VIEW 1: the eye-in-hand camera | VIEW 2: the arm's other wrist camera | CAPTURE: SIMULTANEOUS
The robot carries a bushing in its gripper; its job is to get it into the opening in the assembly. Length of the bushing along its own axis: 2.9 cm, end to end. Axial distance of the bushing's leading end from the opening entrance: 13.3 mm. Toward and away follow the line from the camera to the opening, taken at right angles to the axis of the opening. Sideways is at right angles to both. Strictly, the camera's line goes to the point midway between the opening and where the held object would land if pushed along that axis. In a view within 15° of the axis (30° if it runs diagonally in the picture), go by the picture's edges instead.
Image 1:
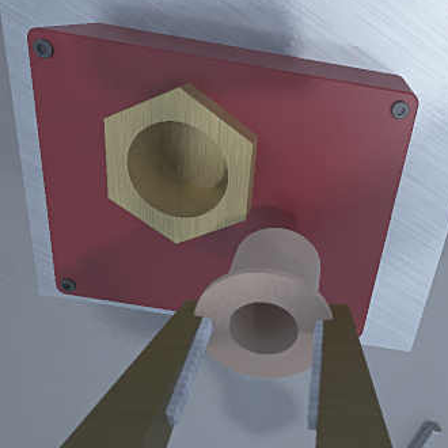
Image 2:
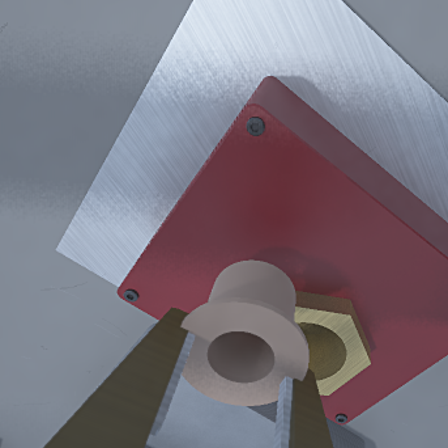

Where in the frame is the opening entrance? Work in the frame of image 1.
(177, 171)
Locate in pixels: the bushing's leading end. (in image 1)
(277, 264)
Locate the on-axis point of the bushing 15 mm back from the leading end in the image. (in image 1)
(271, 295)
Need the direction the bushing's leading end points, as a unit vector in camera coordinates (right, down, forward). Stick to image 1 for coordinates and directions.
[0.04, -0.51, 0.86]
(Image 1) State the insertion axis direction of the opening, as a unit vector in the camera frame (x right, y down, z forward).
[0.04, -0.44, 0.90]
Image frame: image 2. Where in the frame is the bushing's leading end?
(254, 296)
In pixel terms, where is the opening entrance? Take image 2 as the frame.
(305, 353)
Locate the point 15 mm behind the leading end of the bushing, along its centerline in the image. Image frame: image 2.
(248, 325)
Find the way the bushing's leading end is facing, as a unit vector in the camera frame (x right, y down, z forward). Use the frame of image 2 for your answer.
[0.04, -0.51, 0.86]
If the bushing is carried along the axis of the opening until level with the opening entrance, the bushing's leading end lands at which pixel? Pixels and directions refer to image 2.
(260, 272)
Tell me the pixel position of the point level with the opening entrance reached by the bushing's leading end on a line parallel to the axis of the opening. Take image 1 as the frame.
(283, 244)
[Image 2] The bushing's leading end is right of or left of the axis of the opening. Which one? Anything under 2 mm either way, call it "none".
Left
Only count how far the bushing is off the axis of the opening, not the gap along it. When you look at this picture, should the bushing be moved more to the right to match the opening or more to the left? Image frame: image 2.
right
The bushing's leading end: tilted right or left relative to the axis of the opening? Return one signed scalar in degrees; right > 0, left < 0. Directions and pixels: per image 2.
-1
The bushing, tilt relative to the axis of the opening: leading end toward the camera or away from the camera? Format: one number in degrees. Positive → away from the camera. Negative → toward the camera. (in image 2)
4
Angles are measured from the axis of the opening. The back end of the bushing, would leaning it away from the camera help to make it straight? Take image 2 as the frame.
Yes
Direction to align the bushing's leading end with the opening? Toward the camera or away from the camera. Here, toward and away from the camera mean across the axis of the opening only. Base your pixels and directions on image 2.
Away
